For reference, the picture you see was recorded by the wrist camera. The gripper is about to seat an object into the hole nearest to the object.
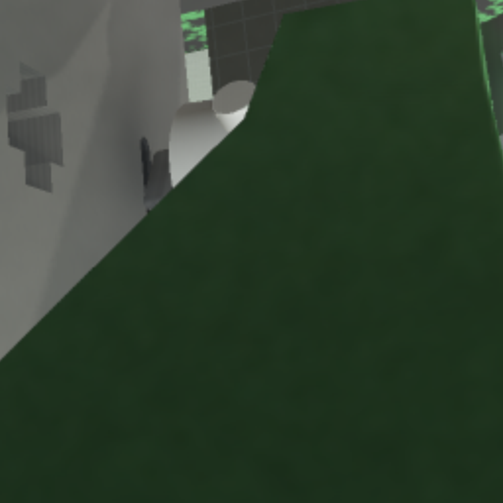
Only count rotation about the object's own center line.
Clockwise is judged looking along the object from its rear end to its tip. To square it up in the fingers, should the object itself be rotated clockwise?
yes
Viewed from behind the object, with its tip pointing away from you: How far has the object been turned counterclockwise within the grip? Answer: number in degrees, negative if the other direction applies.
17
